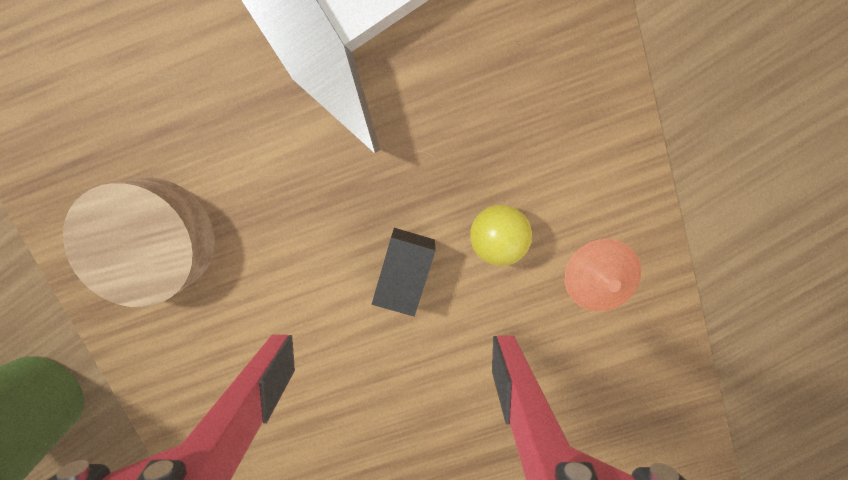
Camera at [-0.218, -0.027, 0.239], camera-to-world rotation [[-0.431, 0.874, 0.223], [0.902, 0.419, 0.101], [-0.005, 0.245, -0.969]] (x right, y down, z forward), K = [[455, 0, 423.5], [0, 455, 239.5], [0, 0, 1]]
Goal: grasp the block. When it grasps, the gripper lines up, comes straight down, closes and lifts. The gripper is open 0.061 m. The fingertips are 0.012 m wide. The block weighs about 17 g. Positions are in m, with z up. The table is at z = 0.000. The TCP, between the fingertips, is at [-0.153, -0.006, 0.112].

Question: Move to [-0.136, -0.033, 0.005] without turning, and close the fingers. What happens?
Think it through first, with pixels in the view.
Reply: Open fingertips: [292, 261] and [406, 261]
Their height above the table: 0.005 m
Way in: a finger hits the block at [405, 260].
Answer: A finger hits the block on the way in.

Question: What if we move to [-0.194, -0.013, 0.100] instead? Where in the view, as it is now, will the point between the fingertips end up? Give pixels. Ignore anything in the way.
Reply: [432, 216]

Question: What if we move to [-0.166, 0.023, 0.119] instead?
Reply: [503, 365]

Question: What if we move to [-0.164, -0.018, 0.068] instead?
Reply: [385, 264]

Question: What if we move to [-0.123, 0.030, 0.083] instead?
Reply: [450, 416]

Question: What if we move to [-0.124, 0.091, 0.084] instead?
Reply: [588, 473]

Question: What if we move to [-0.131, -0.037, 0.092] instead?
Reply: [291, 342]

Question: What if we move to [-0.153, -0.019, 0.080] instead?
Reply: [367, 297]

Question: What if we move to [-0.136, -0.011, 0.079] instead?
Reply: [370, 342]
